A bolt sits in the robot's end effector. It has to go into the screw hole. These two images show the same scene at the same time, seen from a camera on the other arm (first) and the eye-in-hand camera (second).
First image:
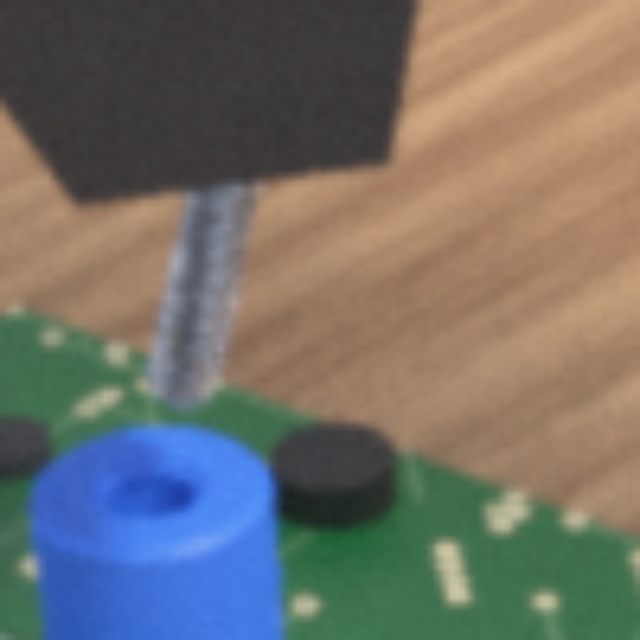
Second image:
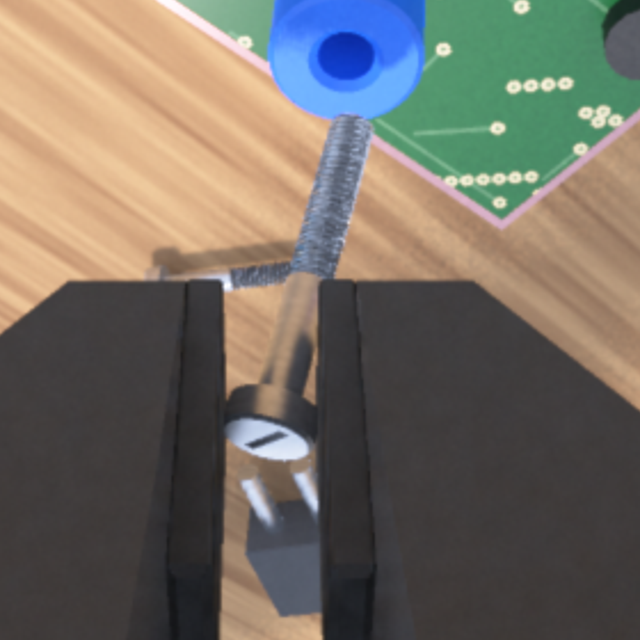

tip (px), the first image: x=180, y=385
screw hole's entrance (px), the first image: x=149, y=487
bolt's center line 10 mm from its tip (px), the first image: x=218, y=210
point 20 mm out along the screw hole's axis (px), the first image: x=109, y=81
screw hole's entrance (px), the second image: x=345, y=61
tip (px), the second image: x=352, y=125
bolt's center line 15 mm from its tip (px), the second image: x=300, y=316
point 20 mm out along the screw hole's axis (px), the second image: x=332, y=264
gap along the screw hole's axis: 5 mm
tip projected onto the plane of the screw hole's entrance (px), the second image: x=355, y=82
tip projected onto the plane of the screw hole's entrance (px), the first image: x=188, y=477

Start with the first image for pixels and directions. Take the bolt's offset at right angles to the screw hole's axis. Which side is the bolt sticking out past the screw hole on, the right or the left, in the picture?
right

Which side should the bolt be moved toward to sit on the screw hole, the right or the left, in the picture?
left

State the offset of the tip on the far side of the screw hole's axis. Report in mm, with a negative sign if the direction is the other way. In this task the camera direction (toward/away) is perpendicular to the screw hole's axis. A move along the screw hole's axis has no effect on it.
1

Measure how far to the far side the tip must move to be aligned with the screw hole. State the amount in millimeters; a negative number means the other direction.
-1

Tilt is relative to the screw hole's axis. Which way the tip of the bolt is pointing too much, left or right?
It points too much to the left.

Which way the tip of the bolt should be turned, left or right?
It should be turned to the right.

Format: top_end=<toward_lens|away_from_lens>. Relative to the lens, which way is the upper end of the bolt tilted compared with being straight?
top_end=toward_lens

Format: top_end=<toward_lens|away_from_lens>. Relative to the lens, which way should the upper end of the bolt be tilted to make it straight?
top_end=away_from_lens
